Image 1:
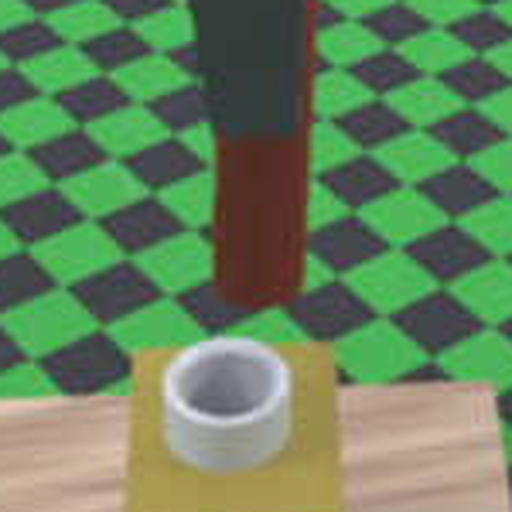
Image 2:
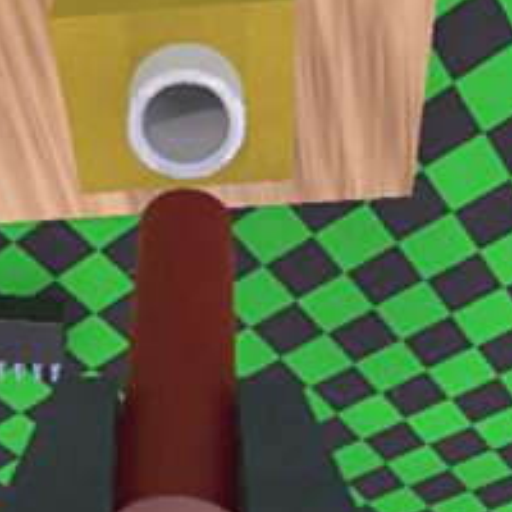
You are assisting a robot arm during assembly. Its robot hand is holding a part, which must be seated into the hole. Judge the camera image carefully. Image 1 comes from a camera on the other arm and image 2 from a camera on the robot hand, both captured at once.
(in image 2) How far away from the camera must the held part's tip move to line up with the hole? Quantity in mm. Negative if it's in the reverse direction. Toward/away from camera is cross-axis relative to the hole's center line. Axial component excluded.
-5.0

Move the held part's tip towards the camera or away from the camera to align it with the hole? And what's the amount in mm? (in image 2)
5.0 mm towards

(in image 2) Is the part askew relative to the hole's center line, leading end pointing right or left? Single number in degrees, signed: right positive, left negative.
1.2

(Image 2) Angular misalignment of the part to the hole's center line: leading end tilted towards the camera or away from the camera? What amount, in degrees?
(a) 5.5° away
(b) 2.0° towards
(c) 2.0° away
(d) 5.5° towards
b

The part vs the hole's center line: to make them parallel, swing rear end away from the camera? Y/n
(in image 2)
No
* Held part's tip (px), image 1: (259, 278)
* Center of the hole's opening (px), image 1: (226, 379)
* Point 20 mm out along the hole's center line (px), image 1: (223, 274)
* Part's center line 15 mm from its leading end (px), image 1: (261, 195)
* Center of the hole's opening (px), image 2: (185, 127)
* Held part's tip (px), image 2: (186, 227)
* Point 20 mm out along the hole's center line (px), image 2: (185, 200)
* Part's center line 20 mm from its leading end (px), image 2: (182, 322)
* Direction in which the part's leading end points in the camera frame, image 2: [0.03, -0.74, 0.67]
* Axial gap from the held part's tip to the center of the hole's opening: 19.4 mm
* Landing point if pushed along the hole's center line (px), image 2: (186, 156)
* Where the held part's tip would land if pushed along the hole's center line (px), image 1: (260, 379)
